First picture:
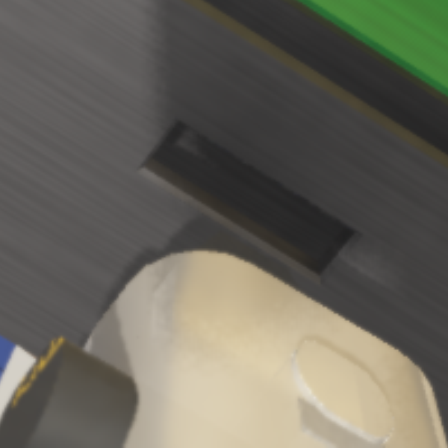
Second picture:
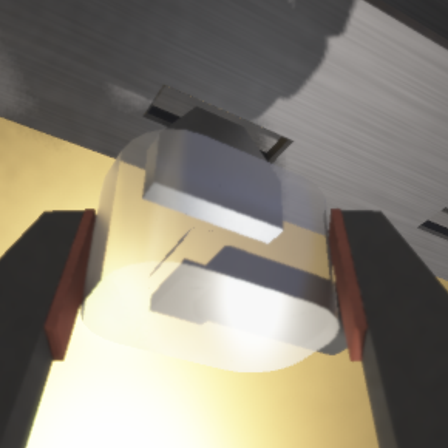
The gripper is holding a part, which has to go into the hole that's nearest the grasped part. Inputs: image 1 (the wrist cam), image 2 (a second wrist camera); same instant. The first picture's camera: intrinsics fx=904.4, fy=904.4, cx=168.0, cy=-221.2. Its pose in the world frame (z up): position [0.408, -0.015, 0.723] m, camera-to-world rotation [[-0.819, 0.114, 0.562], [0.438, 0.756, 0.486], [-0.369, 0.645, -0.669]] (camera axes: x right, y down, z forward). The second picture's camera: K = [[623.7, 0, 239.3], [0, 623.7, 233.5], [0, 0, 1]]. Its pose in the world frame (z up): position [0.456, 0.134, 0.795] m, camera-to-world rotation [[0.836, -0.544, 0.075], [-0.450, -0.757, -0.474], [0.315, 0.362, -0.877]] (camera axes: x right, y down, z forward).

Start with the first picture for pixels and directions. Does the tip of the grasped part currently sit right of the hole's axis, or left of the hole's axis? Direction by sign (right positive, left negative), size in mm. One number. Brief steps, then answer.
Tip at (250, 255), hole at (249, 203)
Gap along the axis ≈ 3.0 mm
Pushed straight in, it lands at (249, 239)
Its miss has a component of 1.8 px left
Scale that way ≈ 7.47 px/mm
Offset = 1.8 / 7.47 = 0.2 mm
So: -0.2
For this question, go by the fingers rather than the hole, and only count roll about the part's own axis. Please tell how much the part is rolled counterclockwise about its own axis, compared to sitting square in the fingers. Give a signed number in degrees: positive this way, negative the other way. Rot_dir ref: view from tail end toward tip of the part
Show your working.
Across its tip, its midline runs from (216, 235) to (283, 274)
Square in the fingers, that would run from (210, 252) to (290, 257)
So it's rolled about 31° clockwise
So: -31
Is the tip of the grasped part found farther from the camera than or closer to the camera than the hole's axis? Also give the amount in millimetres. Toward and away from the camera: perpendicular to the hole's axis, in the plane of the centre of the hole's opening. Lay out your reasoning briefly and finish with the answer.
The first picture: tip at (250, 255), hole at (249, 203)
The second picture: tip at (217, 119), hole at (220, 129)
Let g be the gap along the axis, d the offset away from the first picture's camera, and s the offset to the right in the first picture
s ≈ -0.2 mm
In the first picture it looks 6.2 mm out along the axis: 0.6 g + 0.8 d = 6.2
In the second picture it looks -1.8 mm out along the axis: 0.71 g - 0.7 d + 0.09 s = -1.8
Solving: g = 2.9 mm, d = 5.5 mm
So: 5.5 mm farther
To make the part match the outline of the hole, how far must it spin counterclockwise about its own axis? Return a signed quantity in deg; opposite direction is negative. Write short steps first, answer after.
Across its tip, its midline runs from (216, 235) to (283, 274)
Matched to the hole, that would run from (216, 235) to (282, 274)
So it's rolled about 0°
So: 0
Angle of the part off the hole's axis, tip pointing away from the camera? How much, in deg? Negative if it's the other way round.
-1
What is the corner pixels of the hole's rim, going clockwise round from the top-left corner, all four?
(177, 124), (356, 235), (319, 279), (143, 170)
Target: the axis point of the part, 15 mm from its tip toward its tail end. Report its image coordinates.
(255, 350)
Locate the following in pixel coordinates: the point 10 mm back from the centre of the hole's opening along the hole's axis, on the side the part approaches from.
(252, 257)
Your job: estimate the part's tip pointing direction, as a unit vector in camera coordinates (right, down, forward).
[0.05, -0.22, 0.97]
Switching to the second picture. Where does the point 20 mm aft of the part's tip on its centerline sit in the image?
(215, 199)
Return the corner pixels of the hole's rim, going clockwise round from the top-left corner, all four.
(165, 88), (289, 141), (267, 164), (147, 115)
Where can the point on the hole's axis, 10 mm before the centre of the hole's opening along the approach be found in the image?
(219, 165)
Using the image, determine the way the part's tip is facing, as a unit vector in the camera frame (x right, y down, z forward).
[0.00, -0.81, 0.59]
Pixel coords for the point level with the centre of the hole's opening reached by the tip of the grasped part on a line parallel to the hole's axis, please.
(218, 109)
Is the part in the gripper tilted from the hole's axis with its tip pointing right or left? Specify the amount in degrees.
1° right
